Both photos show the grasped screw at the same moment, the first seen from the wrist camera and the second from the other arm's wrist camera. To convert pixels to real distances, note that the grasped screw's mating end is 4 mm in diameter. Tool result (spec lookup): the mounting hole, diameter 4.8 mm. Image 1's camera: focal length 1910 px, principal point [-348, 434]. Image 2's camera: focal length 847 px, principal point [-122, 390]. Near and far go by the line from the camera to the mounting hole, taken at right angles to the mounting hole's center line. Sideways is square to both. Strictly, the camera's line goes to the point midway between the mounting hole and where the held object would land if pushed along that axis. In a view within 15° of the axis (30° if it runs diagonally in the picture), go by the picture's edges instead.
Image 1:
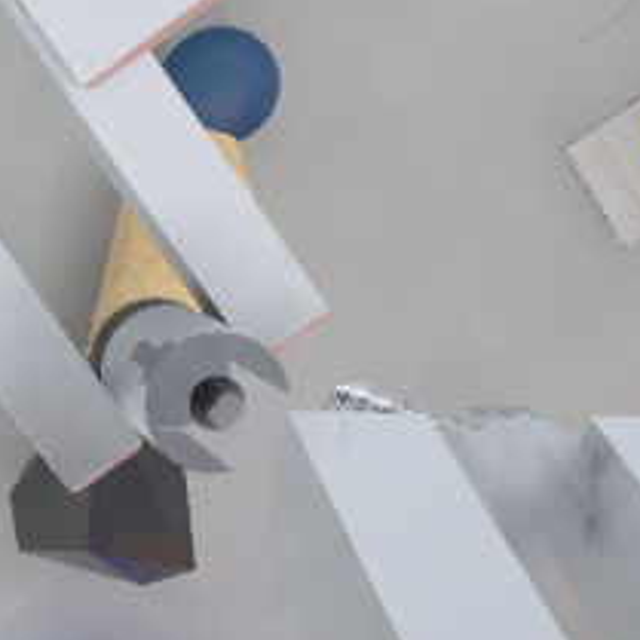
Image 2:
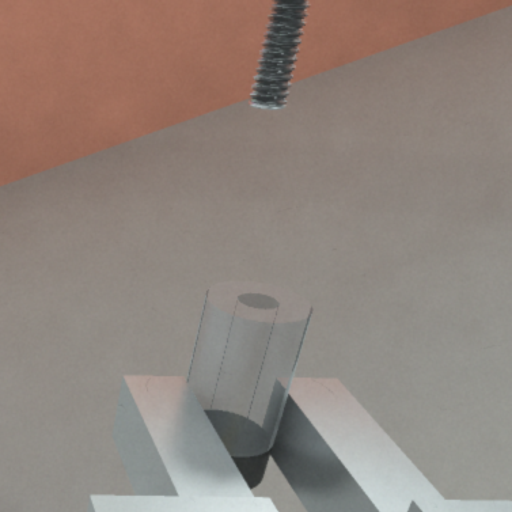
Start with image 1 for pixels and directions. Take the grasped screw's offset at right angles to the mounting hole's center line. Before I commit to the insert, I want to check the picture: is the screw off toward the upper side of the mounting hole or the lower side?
It's off toward the upper side in the picture.
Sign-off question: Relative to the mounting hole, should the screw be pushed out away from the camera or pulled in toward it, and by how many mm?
In toward the camera, 1.0 mm
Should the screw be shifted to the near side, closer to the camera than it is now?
Yes
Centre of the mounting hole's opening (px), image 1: [217, 403]
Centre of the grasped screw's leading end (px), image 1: [349, 407]
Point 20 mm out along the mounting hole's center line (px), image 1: [284, 448]
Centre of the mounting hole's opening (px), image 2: [258, 301]
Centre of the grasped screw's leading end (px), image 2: [266, 106]
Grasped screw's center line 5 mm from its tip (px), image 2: [278, 57]
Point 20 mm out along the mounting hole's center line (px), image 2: [300, 137]
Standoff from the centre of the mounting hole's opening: 23.6 mm
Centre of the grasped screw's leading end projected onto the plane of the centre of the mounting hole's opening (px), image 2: [220, 303]
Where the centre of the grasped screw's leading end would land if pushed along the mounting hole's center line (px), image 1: [260, 359]
